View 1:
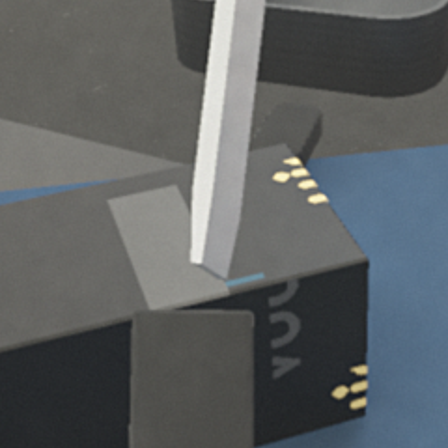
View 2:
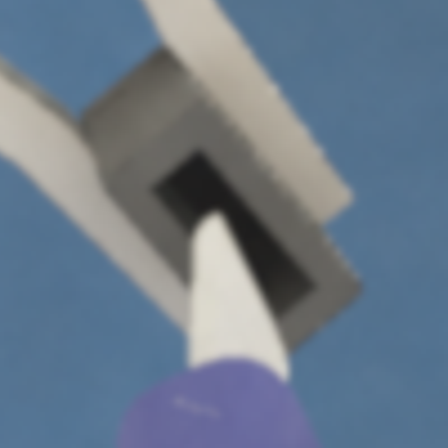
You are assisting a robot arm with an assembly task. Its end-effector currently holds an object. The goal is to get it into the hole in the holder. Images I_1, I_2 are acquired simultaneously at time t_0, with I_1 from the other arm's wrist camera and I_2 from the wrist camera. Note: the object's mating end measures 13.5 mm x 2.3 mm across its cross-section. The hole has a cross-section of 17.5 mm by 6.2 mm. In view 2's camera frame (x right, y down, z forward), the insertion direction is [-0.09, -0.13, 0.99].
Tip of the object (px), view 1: [209, 271]
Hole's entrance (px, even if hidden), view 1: [197, 321]
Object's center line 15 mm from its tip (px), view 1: [224, 150]
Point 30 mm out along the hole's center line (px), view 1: [199, 76]
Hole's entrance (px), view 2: [233, 238]
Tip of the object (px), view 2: [240, 273]
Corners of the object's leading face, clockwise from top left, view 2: [207, 219], [218, 214], [273, 327], [262, 332]
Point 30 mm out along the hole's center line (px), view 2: [265, 297]
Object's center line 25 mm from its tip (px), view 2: [241, 345]
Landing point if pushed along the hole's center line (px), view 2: [234, 261]
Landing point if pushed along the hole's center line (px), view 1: [209, 323]
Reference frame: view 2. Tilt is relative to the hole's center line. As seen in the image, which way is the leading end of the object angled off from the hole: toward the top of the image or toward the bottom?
top
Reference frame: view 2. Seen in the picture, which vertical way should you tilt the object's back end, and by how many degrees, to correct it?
Up, 4°
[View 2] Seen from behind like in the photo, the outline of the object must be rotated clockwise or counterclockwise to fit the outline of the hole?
counterclockwise
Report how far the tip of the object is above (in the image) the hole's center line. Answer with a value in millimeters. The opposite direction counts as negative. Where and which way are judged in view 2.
-2.2
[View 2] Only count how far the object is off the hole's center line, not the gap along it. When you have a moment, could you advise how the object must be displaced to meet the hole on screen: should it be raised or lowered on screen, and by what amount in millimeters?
Raised, 2.2 mm
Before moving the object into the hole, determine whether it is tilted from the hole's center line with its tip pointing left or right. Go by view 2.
Right
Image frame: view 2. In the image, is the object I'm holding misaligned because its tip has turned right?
Yes
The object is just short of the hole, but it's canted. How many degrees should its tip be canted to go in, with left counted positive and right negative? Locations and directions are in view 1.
-6°
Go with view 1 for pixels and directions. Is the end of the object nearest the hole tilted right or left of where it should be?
left
